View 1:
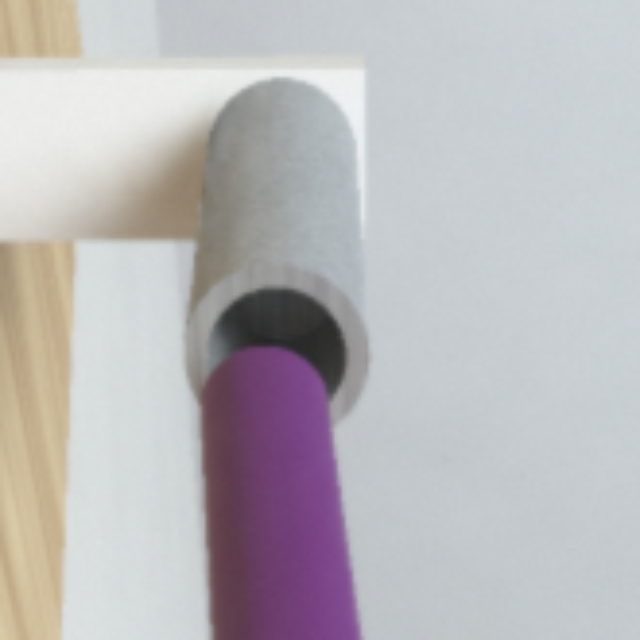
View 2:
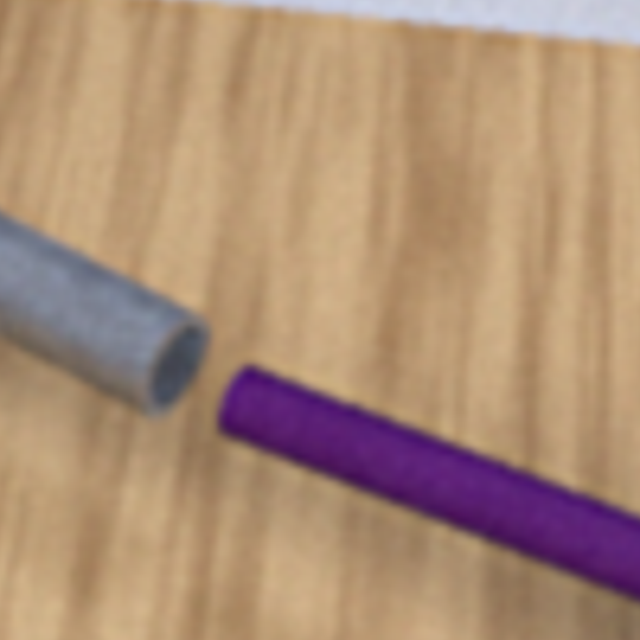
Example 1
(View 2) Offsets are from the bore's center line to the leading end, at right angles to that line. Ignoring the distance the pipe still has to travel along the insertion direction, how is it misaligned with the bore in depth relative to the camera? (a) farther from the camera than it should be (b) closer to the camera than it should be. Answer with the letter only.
a
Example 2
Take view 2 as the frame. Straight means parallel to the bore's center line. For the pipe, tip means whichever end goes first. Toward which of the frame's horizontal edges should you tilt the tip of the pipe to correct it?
Toward the top edge
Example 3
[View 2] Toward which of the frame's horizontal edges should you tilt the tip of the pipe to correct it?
Toward the top edge
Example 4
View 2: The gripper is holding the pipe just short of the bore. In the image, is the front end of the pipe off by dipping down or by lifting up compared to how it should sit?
down
